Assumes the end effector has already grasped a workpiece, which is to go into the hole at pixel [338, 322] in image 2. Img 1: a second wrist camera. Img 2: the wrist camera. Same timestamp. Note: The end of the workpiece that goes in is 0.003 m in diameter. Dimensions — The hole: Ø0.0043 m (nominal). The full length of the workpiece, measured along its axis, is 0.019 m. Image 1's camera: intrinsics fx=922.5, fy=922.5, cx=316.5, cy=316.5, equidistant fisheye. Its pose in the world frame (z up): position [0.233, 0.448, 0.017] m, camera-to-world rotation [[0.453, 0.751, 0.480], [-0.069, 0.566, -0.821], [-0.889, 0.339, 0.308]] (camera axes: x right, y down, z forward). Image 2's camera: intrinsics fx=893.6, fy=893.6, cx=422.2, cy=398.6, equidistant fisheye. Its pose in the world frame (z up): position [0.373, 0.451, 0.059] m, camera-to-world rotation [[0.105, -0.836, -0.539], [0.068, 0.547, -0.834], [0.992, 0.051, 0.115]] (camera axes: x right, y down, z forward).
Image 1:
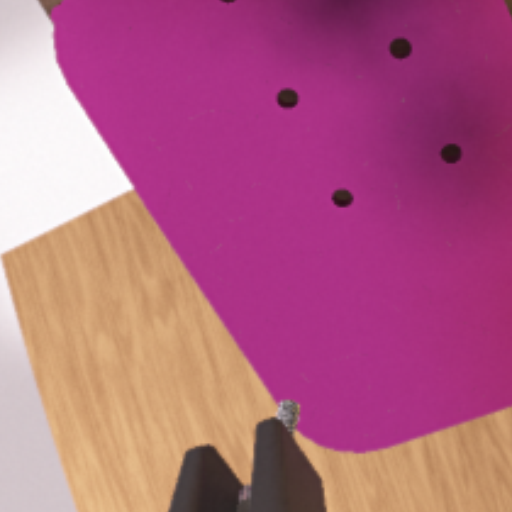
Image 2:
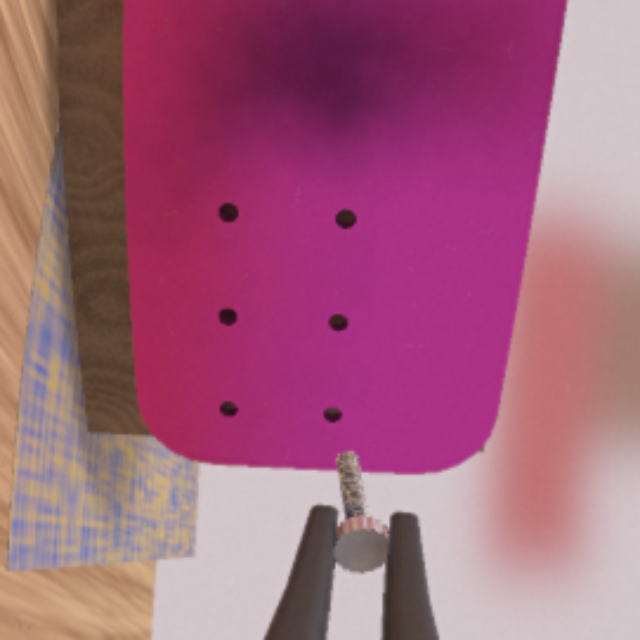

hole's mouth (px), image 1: [287, 98]
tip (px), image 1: [289, 407]
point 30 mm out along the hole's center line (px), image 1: [269, 164]
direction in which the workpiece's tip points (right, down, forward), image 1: [0.14, -0.62, 0.77]
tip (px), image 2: [347, 459]
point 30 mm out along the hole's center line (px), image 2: [336, 399]
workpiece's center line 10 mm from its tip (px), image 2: [354, 505]
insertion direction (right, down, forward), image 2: [-0.07, -0.55, 0.83]
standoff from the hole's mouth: 71.4 mm
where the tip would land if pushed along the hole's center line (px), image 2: [348, 248]
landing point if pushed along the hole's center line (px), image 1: [323, 174]

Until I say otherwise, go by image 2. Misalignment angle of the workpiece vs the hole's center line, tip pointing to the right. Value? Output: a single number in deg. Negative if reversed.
-6

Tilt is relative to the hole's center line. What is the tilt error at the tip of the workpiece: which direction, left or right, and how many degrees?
Left, 6°

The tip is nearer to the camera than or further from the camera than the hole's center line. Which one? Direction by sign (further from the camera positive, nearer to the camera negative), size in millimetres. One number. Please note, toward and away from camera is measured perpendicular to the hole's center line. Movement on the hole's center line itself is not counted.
-17.3

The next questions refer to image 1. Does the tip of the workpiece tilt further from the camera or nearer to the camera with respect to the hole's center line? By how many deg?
Can't tell exactly from this view: somewhere between 19° nearer and 19° further. A closer look or another angle would help.
